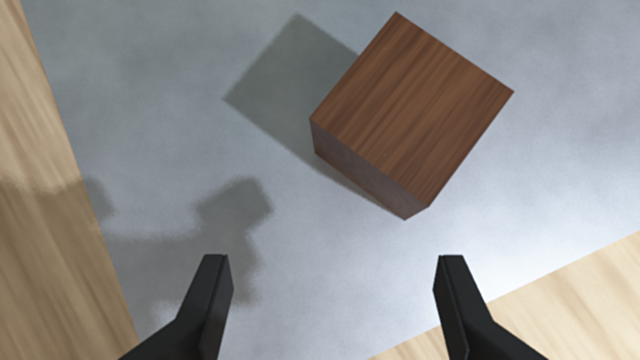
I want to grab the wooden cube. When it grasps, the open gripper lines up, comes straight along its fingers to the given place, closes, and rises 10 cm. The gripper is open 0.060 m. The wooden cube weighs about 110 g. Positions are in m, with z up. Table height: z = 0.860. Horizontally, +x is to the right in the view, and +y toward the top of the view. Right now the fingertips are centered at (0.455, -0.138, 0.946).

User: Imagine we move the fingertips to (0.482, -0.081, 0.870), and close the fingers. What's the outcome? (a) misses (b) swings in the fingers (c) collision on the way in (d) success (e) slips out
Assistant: c

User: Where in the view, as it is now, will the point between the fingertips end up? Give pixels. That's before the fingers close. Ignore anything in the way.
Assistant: (388, 150)
